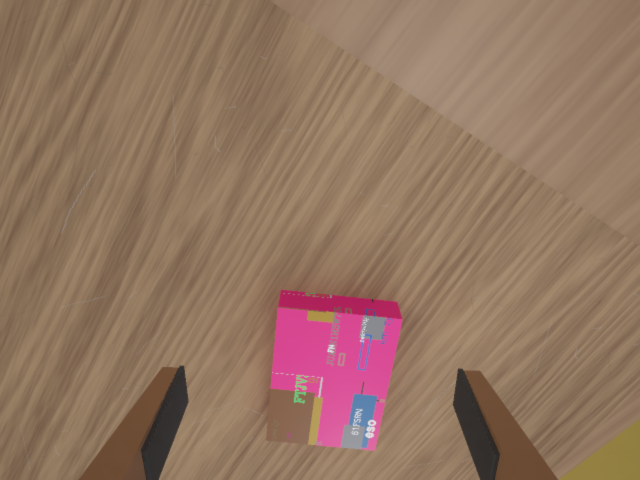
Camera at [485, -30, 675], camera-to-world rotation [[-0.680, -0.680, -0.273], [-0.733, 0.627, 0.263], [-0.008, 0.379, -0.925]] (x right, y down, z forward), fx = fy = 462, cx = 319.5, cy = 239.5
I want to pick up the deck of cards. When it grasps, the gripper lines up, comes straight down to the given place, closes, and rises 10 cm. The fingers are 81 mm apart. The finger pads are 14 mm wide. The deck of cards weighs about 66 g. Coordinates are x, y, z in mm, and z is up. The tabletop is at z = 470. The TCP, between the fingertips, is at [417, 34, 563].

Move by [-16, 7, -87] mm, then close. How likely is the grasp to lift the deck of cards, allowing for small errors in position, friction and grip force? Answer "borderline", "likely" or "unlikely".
borderline

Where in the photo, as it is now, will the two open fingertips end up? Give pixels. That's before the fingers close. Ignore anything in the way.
[250, 292] and [416, 293]
